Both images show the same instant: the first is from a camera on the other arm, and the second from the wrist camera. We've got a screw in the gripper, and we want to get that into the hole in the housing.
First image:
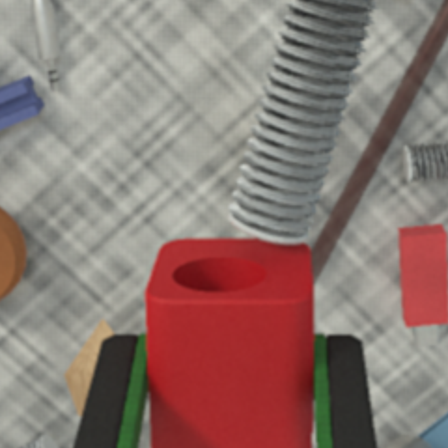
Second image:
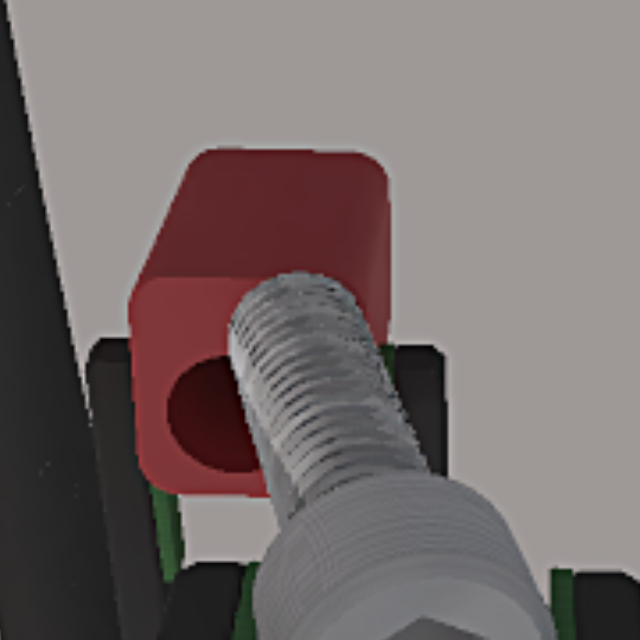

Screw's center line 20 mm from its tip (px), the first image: [297, 126]
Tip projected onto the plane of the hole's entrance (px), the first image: [267, 246]
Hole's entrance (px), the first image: [219, 273]
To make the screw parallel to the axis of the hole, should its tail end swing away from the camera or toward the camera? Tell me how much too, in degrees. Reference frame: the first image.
1 degree away
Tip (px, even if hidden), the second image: [294, 331]
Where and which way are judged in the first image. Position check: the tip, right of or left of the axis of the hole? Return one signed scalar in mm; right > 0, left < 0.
8.5
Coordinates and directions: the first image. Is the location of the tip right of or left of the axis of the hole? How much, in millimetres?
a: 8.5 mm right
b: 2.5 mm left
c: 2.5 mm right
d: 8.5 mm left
a
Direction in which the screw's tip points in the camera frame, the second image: [-0.27, -0.41, 0.87]
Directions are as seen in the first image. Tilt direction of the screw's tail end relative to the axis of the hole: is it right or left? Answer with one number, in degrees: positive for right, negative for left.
16
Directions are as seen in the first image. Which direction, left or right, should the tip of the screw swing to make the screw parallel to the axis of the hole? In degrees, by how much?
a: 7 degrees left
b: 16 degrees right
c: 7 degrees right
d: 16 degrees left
b
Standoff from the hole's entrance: 3.7 mm
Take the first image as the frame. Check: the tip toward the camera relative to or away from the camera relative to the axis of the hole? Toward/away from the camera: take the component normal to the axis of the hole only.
Away
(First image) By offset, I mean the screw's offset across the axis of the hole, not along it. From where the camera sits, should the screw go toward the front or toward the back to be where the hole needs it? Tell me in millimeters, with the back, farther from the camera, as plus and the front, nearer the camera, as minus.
-13.2 mm
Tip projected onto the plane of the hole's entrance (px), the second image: [298, 316]
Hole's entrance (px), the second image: [234, 415]
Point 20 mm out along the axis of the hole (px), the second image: [207, 505]
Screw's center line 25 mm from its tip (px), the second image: [333, 439]
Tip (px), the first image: [267, 227]
